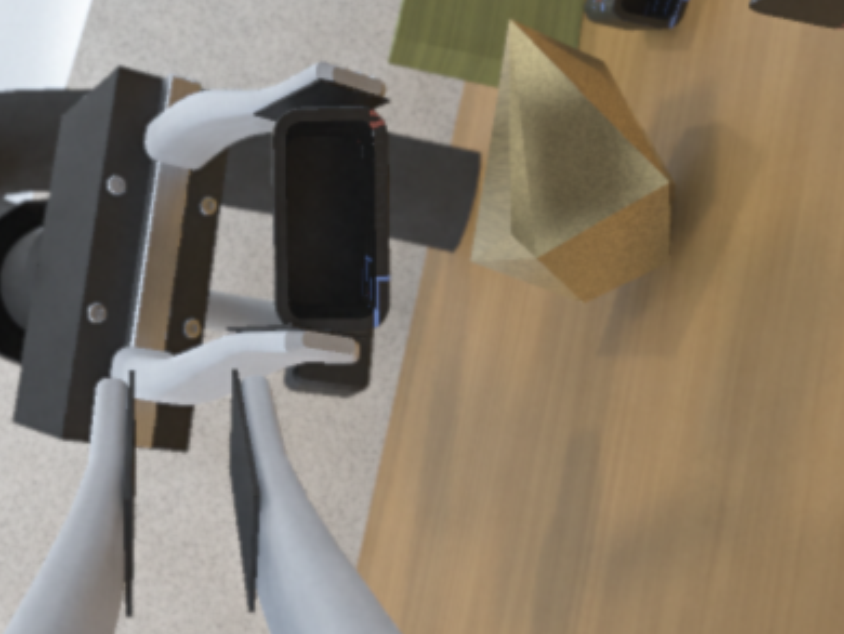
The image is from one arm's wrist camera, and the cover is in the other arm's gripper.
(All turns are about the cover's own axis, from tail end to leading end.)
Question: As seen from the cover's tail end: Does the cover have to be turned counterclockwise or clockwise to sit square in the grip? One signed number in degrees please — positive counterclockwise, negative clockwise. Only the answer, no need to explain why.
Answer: +7.7

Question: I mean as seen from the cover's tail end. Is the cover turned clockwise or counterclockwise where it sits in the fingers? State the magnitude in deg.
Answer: 7.7° clockwise
